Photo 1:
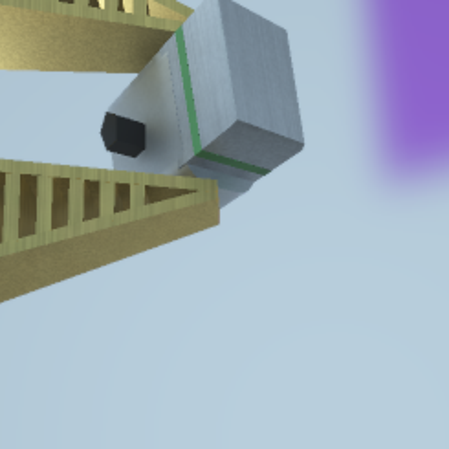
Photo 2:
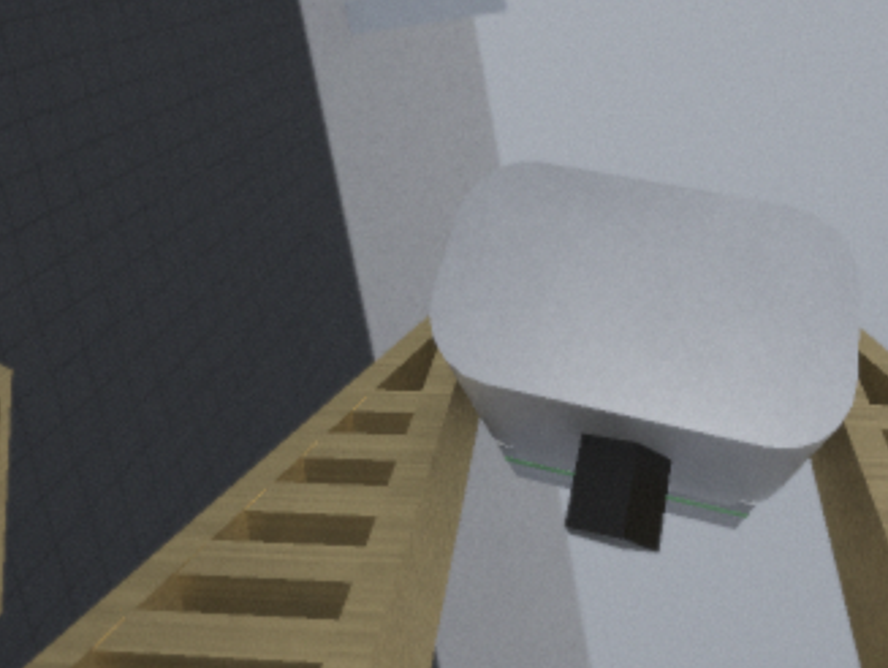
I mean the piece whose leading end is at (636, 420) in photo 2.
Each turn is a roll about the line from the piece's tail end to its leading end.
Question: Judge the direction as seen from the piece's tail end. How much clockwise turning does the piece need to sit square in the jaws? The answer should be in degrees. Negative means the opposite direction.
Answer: -10.3

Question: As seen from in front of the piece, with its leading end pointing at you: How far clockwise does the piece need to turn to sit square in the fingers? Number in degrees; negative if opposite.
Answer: 10.3

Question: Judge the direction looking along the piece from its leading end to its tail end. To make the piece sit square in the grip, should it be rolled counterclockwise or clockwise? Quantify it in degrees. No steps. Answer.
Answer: clockwise, 10.3 degrees

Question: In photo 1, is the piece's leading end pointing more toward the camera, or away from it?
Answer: toward

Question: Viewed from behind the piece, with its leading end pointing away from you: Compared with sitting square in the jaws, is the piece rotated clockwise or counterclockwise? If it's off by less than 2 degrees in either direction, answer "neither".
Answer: clockwise
